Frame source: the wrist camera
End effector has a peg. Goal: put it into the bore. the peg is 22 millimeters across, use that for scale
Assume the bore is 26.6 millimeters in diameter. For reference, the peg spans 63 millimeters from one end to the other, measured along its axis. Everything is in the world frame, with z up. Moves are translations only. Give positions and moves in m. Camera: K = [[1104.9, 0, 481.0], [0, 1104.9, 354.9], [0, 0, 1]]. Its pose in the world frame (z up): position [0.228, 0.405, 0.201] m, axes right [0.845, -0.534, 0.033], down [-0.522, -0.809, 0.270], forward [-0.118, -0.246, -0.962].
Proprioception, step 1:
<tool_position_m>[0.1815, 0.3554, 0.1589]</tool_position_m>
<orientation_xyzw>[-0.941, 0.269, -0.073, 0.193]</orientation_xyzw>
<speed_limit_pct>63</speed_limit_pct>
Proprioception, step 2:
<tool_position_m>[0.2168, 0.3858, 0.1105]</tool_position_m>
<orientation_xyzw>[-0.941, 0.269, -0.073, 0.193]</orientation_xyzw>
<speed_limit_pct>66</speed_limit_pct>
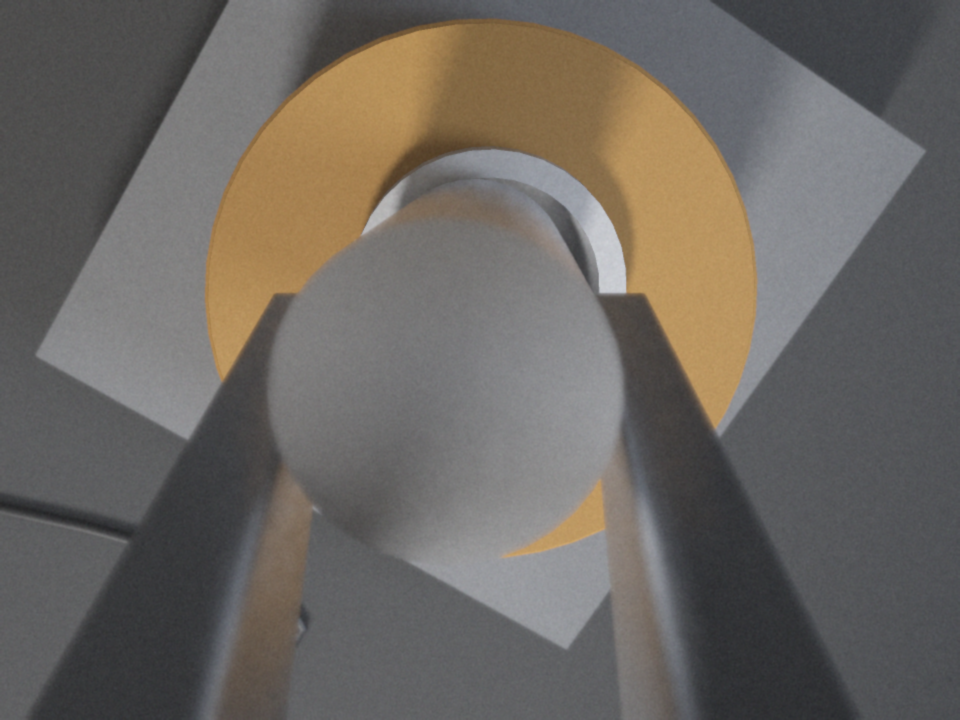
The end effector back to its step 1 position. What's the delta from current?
[-0.0353, -0.0304, 0.0484]
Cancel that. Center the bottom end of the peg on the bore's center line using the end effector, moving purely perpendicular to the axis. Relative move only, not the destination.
[0.0003, -0.0030, 0.0000]
